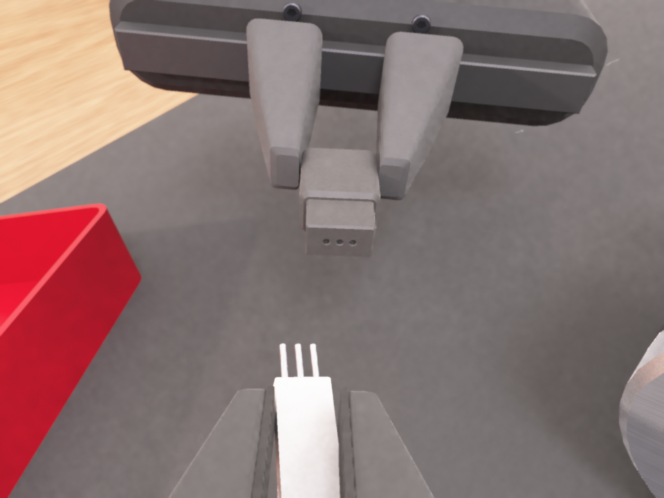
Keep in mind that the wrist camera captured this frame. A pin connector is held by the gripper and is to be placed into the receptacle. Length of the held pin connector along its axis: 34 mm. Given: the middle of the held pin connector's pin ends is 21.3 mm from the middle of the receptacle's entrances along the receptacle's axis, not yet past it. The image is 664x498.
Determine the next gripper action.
Tilt the pin connector's back end 7° left and 3° closer to the camera, pivoting on its tip. Twist it 8° counterclockwise, as seen from its back end. Shift the pin connector 7.2 mm right and 3.4 mm closer to the camera. Then guide it straight in.

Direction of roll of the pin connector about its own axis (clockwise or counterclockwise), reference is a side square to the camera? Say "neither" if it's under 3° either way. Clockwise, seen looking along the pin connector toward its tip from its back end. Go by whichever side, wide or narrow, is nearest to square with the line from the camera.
clockwise

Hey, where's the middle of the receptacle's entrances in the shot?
[339, 242]

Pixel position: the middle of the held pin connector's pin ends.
[297, 345]

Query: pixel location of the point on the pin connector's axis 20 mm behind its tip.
[308, 467]

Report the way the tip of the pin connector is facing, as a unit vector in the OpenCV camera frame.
[-0.12, -0.74, 0.66]

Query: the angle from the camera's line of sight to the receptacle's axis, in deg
44°

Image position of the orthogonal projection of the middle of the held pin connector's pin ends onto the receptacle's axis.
[341, 334]

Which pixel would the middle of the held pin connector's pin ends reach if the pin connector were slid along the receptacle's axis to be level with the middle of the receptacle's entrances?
[302, 254]

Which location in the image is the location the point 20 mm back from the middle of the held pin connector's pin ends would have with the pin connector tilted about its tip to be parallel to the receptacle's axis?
[292, 465]
